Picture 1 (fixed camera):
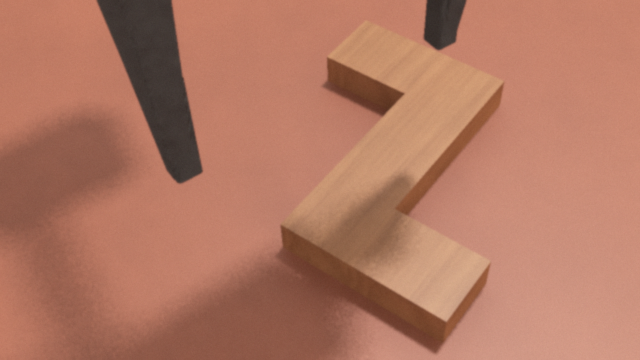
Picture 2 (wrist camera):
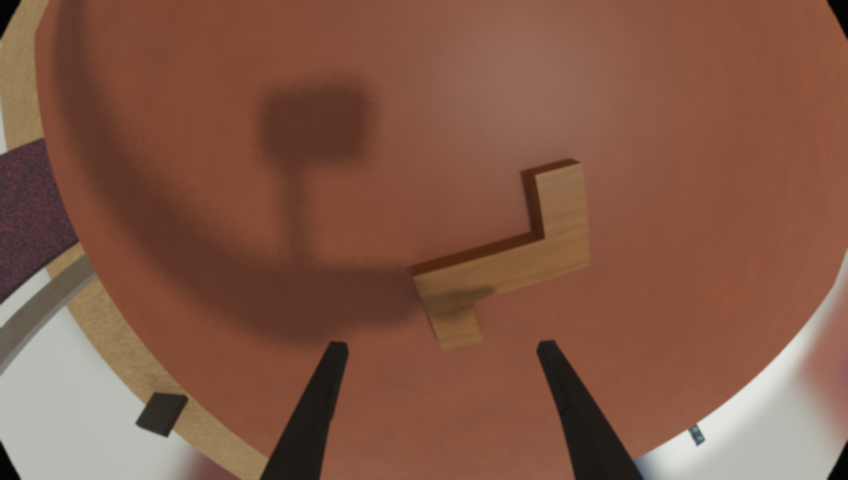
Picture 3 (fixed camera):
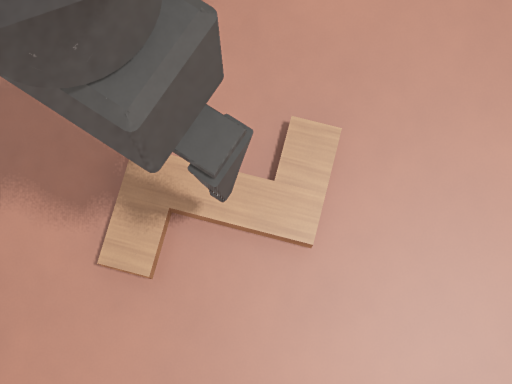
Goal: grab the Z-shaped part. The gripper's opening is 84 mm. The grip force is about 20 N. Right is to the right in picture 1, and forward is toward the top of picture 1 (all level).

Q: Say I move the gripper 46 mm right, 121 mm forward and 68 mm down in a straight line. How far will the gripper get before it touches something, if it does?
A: About 122 mm
